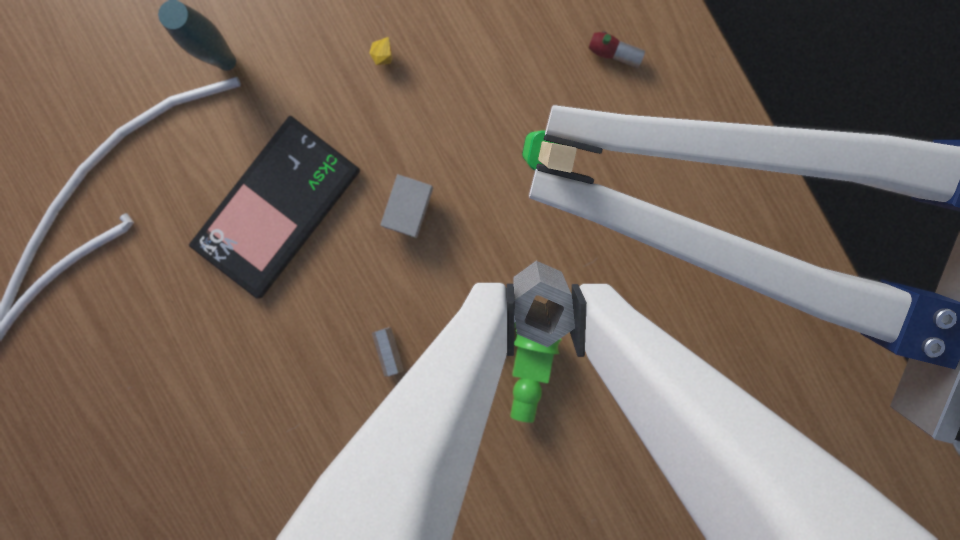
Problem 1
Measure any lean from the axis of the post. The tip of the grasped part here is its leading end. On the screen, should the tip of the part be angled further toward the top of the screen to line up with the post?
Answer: Yes
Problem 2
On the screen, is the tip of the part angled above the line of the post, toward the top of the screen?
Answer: No
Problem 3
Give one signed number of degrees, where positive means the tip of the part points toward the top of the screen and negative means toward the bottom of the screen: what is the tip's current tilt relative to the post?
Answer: -3
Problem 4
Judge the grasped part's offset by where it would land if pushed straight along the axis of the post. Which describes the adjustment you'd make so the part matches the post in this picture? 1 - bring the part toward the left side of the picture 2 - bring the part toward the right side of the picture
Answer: 2
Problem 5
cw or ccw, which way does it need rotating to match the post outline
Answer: ccw
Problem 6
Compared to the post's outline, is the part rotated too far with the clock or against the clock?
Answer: with
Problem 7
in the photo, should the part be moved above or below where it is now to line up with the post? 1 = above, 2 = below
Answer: 1
